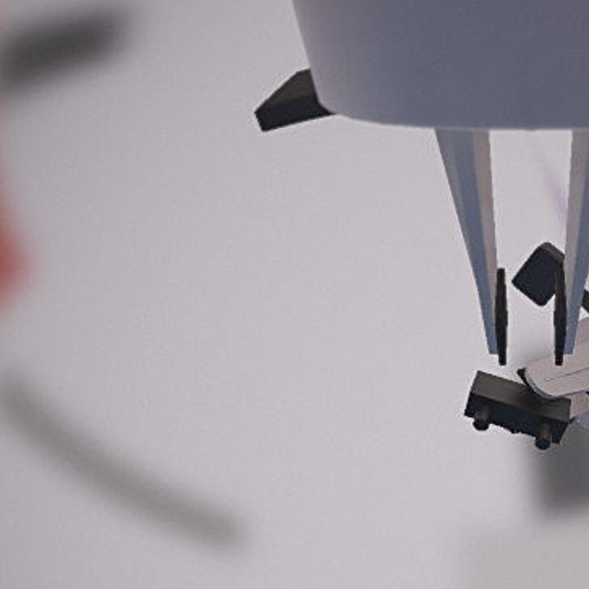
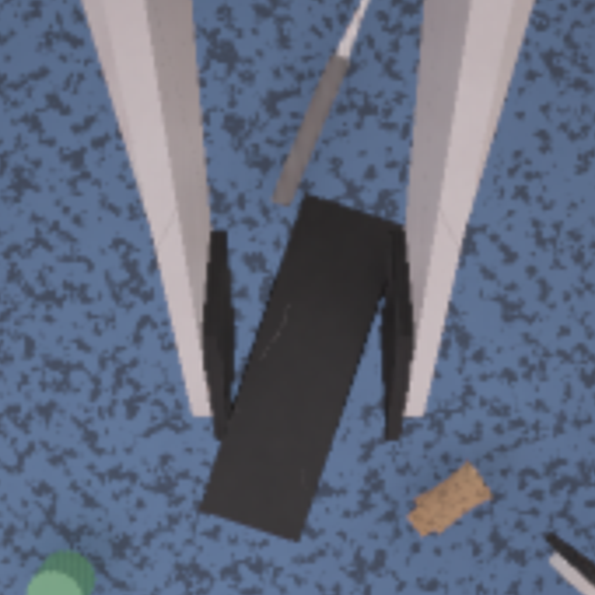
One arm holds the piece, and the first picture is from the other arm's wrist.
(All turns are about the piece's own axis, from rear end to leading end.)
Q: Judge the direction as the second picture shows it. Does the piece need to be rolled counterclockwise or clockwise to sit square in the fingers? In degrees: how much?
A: 18° counterclockwise

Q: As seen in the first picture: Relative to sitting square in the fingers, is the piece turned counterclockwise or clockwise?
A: Counterclockwise

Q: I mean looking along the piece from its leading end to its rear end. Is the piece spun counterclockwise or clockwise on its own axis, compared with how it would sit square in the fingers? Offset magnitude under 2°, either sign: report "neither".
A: Counterclockwise
